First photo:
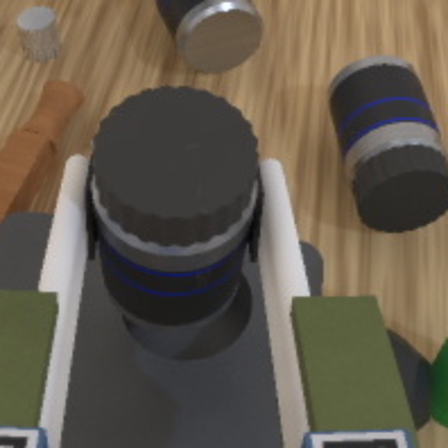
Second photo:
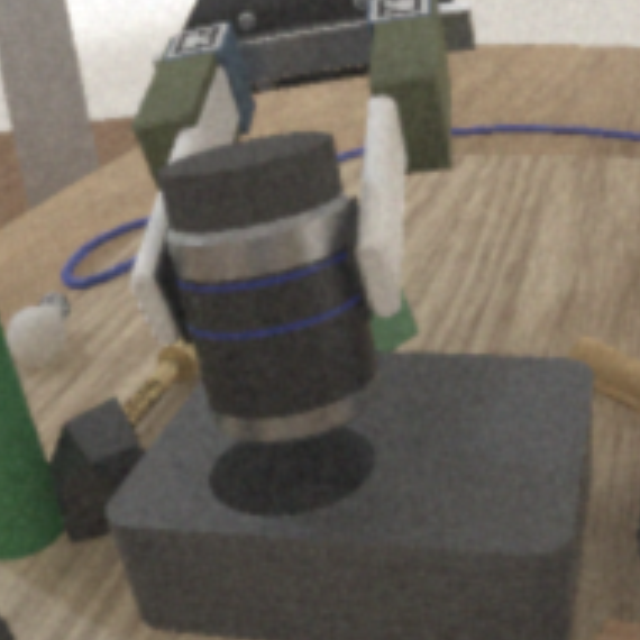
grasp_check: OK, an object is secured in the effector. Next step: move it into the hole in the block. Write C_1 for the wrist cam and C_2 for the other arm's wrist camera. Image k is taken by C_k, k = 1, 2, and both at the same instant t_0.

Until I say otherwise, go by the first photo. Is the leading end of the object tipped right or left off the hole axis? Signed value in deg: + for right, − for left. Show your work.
Leading end at (171, 273)
50 mm back along its center line: (174, 172)
If it were straight, that would be at (160, 159)
The difference has a component of 13.2 px right
At about 4.29 px/mm, that's 13.2 / 4.29 = 3.1 mm
Its tail end leans asin(3.1 / 50) = 4° that way, so its leading end points left
=> -4

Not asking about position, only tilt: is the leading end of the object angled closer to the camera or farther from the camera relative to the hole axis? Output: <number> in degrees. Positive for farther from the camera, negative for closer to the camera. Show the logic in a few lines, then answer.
If it were straight, the object would be seen about 32° from end-on
It's seen about 28° from end-on
Its tail end leans 32 - 28 = 4° closer to the camera, so its leading end points farther from the camera
=> 4
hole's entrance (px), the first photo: (186, 301)
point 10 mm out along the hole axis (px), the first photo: (185, 284)
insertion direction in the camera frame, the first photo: [0.05, 0.62, 0.78]
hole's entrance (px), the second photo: (291, 466)
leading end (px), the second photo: (298, 407)
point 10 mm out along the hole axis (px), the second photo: (285, 430)
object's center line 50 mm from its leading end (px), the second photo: (253, 195)
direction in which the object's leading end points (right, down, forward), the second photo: [0.13, 0.83, 0.54]
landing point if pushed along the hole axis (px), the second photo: (307, 465)
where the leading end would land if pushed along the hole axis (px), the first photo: (173, 301)

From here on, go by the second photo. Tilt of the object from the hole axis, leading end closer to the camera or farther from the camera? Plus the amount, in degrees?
closer, 5°

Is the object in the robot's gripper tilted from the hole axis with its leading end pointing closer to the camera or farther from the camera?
closer
